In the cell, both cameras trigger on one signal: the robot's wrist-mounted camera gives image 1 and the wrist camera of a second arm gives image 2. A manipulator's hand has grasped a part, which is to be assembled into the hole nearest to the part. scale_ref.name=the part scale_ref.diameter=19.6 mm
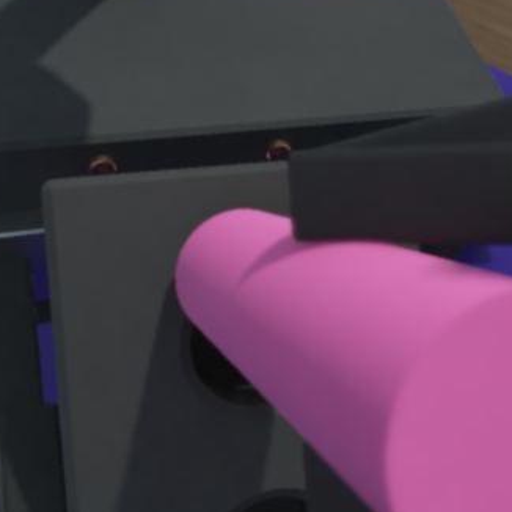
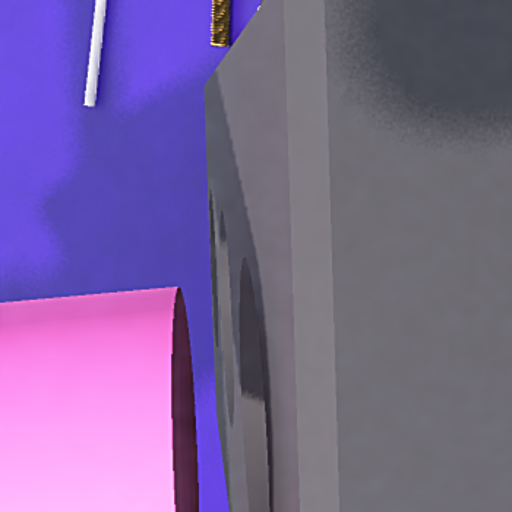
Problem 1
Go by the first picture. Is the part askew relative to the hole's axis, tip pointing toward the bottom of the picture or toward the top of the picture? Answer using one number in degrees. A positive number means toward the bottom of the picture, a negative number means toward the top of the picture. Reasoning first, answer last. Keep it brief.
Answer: Tip at [242, 275]
50 mm back along its center line: [352, 338]
If it were straight, that would be at [339, 309]
The difference has a component of 29.7 px toward the bottom of the picture
At about 10.26 px/mm, that's 29.7 / 10.26 = 2.9 mm
Its rear end leans asin(2.9 / 50) = 3° that way, so its tip points toward the top of the picture
Final answer: -3
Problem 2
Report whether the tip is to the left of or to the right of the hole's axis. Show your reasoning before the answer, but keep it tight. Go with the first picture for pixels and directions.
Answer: Tip at [242, 275], hole at [258, 342]
Gap along the axis ≈ 4.5 mm
Pushed straight in, it lands at [237, 273]
Its miss has a component of 21.9 px left
Scale that way ≈ 6.5 px/mm
Offset = 21.9 / 6.5 = 3.4 mm
Final answer: left
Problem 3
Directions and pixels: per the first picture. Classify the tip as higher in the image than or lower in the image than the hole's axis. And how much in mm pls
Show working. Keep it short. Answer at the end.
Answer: Tip at [242, 275], hole at [258, 342]
Gap along the axis ≈ 4.5 mm
Pushed straight in, it lands at [237, 273]
Its miss has a component of 70.0 px toward the top of the picture
Scale that way ≈ 6.54 px/mm
Offset = 70.0 / 6.54 = 10.7 mm
Final answer: higher, 10.7 mm
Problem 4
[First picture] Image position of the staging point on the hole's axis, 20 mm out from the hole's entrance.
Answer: [288, 362]
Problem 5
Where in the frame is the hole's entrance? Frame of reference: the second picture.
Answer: [252, 421]
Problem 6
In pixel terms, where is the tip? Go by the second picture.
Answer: [187, 457]
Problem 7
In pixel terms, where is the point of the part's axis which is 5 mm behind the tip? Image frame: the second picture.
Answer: [93, 470]
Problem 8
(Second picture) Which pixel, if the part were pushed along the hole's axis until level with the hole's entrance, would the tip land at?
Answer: [266, 445]
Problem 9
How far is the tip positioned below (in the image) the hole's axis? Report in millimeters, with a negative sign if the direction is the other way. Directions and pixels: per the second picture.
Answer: 1.6
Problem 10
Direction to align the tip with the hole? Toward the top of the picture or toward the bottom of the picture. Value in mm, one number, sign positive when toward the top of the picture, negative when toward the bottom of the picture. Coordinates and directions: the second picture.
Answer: 1.6
